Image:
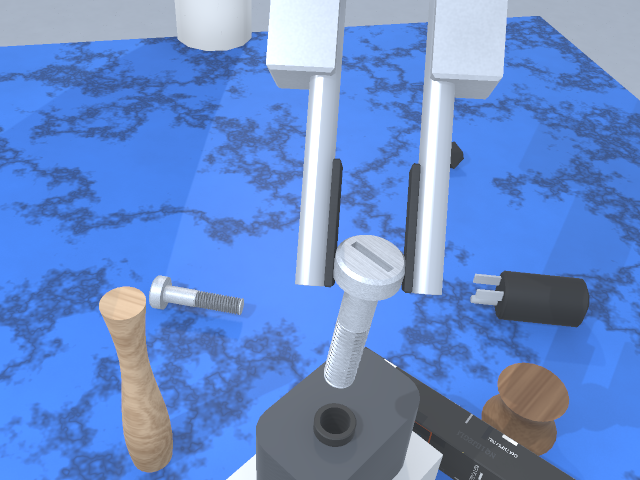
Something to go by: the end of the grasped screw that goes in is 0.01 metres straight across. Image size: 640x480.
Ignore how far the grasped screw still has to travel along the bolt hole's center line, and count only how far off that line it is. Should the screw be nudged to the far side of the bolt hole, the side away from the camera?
Yes
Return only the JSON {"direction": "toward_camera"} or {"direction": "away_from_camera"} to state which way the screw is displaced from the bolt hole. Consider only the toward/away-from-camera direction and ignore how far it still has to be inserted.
{"direction": "toward_camera"}
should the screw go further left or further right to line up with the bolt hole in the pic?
further right
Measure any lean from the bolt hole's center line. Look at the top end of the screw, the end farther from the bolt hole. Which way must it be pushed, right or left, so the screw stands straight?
Left
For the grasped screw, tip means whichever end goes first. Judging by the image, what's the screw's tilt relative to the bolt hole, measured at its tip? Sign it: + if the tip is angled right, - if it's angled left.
-5.4°
